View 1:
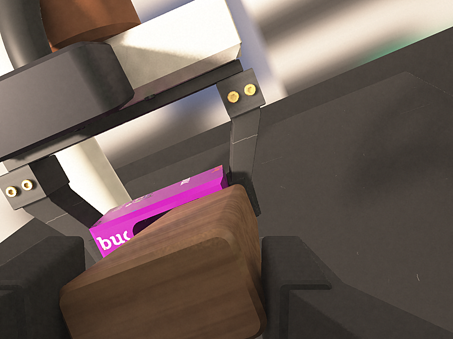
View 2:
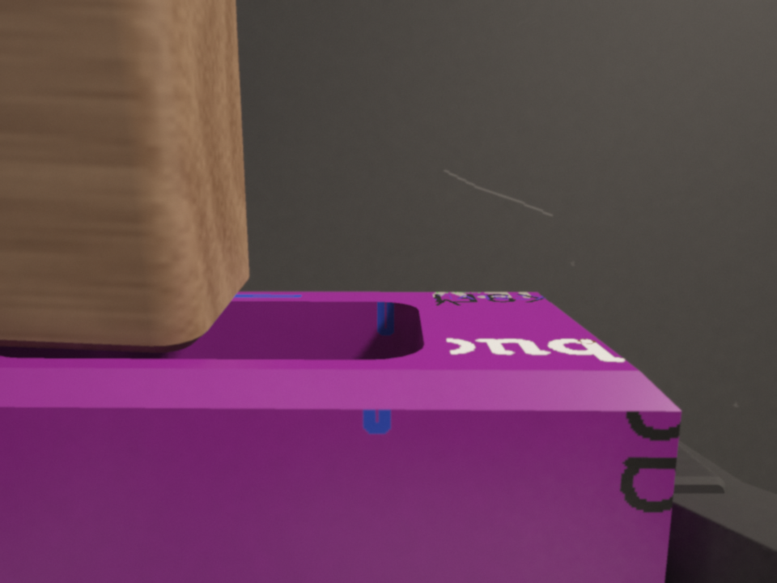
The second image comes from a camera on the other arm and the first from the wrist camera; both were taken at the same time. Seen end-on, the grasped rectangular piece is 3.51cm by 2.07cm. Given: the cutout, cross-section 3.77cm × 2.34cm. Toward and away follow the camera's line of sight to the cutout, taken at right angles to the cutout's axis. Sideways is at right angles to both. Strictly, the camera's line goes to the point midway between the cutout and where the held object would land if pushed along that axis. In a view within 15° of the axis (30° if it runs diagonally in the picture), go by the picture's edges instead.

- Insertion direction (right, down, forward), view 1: [-0.03, -0.18, 0.98]
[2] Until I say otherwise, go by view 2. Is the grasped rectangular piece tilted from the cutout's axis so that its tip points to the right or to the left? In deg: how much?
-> 2° right
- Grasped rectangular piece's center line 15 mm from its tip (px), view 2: [25, 149]
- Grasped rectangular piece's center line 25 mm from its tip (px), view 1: [205, 231]
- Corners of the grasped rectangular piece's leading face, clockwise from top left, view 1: [171, 211], [240, 184], [256, 224], [186, 249]
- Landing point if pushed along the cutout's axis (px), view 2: [56, 327]
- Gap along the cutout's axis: 0.2 cm
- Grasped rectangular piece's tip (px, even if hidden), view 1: [213, 217]
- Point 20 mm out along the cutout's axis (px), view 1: [172, 252]
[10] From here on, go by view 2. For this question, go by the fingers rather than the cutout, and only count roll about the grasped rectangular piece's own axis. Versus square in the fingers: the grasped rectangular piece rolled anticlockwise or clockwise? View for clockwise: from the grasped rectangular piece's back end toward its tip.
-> Anticlockwise
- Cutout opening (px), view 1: [178, 233]
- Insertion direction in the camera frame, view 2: [0.00, 0.98, 0.18]
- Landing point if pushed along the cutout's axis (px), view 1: [213, 216]
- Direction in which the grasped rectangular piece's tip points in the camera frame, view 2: [-0.04, 0.94, 0.34]
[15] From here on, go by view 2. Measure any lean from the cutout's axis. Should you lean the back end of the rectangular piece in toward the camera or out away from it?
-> away
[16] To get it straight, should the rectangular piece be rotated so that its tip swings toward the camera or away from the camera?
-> Toward the camera
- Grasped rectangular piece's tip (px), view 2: [53, 305]
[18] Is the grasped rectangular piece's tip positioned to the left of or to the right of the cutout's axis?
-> Left
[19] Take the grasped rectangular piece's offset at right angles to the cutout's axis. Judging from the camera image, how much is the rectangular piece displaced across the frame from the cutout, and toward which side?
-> 16 mm toward the left
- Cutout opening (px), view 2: [235, 324]
